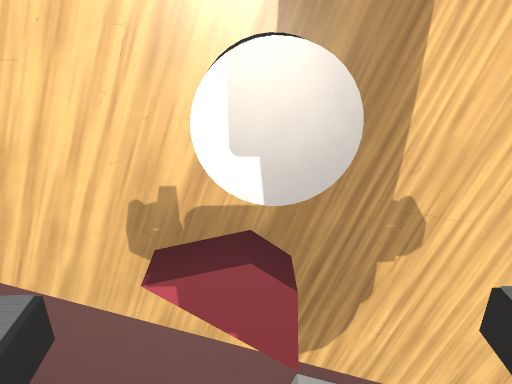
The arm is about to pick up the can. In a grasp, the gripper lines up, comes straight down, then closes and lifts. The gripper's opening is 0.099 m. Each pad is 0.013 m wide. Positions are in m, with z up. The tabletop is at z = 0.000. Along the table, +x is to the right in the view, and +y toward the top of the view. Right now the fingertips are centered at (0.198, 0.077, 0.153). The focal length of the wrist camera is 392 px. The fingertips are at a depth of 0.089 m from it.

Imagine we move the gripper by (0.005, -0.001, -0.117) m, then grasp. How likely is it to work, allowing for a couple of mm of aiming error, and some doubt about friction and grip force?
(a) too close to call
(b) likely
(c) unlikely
a
